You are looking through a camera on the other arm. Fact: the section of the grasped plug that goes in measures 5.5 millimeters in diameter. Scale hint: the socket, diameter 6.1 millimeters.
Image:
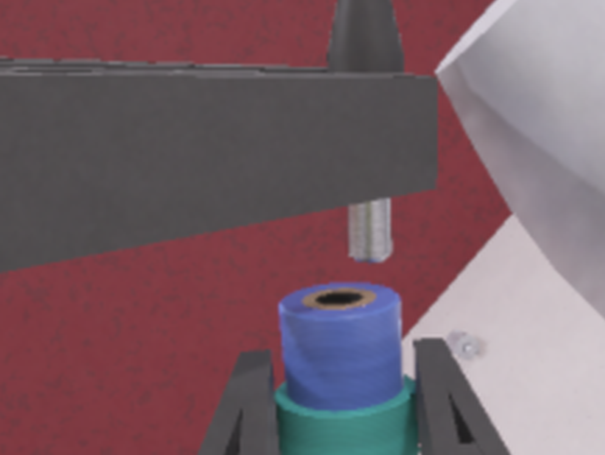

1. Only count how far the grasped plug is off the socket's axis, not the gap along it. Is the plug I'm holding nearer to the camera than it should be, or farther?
It's farther than it should be.
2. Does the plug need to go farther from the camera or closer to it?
Closer to the camera, by 2.8 mm.
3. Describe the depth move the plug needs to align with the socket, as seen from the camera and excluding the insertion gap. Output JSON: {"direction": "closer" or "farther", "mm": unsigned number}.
{"direction": "closer", "mm": 2.8}
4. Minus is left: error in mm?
4.1 mm
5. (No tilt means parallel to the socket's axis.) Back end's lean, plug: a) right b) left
a
